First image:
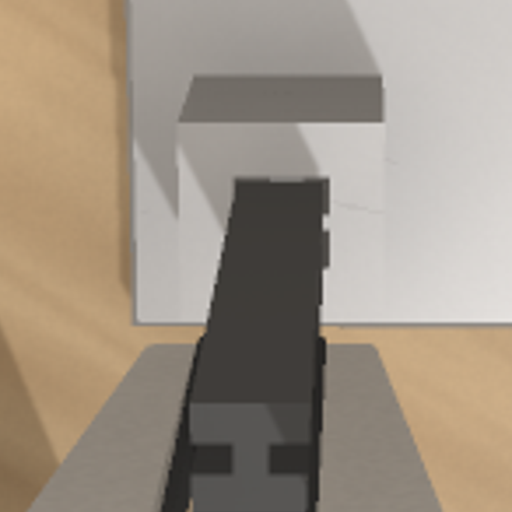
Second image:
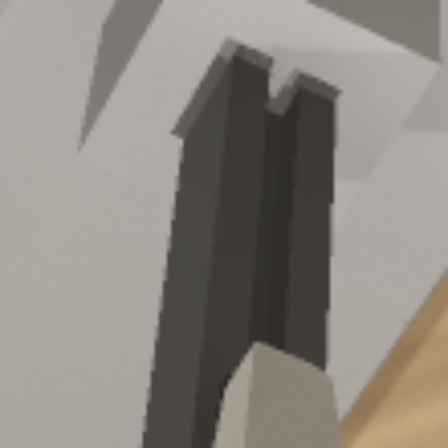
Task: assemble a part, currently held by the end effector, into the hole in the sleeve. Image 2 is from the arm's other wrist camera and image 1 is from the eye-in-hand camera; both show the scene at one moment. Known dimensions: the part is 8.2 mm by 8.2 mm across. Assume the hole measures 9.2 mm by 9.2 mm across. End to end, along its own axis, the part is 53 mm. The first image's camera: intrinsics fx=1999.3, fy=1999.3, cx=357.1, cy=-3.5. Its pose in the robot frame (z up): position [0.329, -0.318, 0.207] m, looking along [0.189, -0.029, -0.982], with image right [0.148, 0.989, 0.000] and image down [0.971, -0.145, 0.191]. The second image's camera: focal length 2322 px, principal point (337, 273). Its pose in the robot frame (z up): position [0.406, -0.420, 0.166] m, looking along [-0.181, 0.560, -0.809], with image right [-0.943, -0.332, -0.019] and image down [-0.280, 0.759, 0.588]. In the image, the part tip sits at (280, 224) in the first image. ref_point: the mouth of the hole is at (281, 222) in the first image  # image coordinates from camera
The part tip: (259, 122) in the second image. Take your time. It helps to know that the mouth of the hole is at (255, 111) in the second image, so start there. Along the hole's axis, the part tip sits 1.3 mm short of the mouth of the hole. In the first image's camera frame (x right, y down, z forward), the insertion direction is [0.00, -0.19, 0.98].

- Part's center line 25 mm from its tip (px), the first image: (268, 316)
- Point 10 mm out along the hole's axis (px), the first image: (277, 256)
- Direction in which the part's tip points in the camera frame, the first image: [0.00, -0.19, 0.98]
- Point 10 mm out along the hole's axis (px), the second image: (248, 189)
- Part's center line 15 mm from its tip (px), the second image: (248, 243)
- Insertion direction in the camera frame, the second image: [0.02, -0.59, 0.81]
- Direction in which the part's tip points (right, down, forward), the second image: [0.02, -0.59, 0.81]
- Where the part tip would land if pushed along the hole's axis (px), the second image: (260, 112)
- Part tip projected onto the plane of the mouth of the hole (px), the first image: (280, 219)
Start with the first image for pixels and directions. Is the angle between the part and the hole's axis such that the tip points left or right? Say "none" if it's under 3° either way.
none
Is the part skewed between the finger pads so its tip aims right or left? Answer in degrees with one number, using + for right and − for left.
0
